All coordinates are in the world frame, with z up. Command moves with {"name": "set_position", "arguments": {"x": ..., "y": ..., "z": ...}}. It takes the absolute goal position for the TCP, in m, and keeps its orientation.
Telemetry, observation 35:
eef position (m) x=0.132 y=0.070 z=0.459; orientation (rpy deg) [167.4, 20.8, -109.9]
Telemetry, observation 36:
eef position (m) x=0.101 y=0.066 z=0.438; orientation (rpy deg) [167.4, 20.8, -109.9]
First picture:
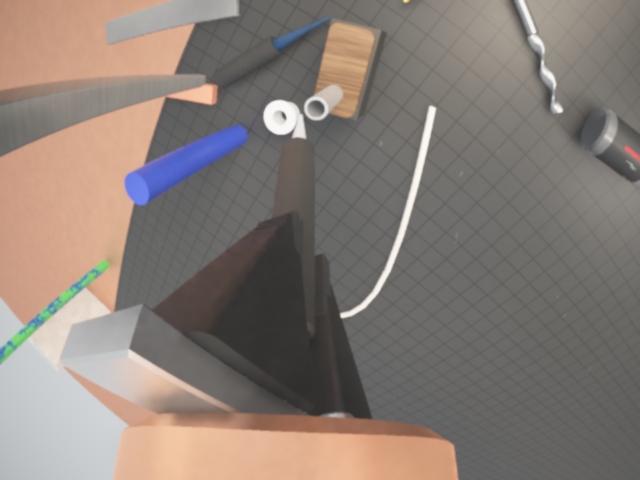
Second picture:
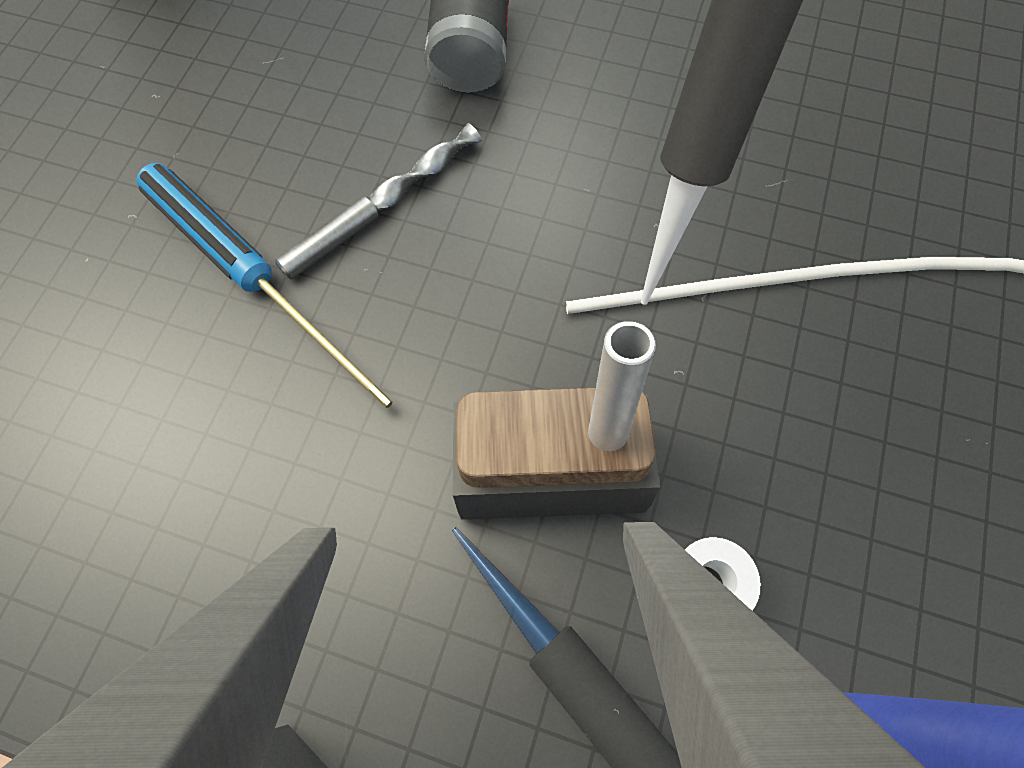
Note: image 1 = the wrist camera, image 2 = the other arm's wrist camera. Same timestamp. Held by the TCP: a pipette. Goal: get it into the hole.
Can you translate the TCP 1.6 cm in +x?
{"name": "set_position", "arguments": {"x": 0.117, "y": 0.066, "z": 0.438}}
